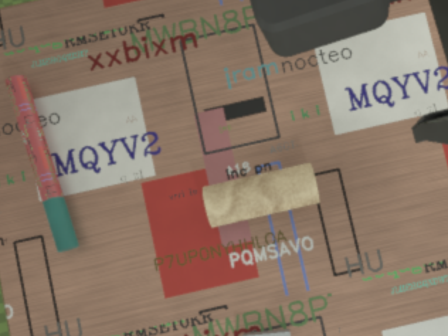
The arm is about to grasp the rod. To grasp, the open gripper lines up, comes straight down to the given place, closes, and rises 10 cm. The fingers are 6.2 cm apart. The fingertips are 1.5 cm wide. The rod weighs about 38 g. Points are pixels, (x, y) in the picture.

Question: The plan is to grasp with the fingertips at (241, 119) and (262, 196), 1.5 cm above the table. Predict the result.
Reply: A finger hits the rod on the way in.
